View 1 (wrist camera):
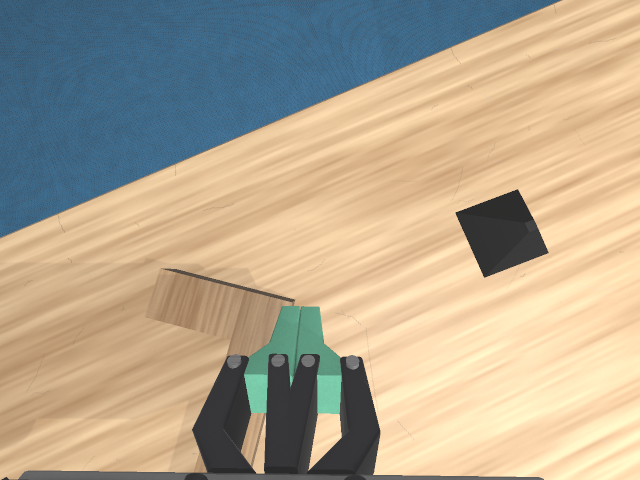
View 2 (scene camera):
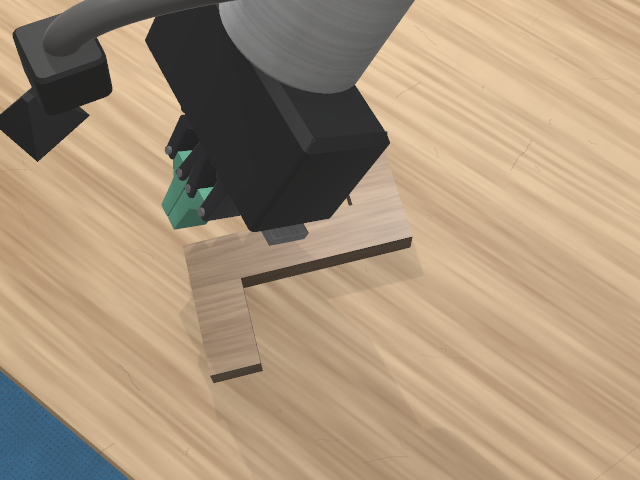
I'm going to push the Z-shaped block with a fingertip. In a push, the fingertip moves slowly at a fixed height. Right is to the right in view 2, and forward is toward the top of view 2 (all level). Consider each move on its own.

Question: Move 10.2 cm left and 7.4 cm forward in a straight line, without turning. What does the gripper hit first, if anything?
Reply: Nothing

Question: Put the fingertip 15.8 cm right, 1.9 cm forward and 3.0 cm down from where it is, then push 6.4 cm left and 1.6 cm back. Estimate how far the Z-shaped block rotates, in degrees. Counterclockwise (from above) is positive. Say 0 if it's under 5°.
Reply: 0

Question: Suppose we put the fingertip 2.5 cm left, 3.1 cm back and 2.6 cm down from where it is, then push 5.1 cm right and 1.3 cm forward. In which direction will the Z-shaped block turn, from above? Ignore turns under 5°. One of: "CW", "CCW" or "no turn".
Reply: no turn
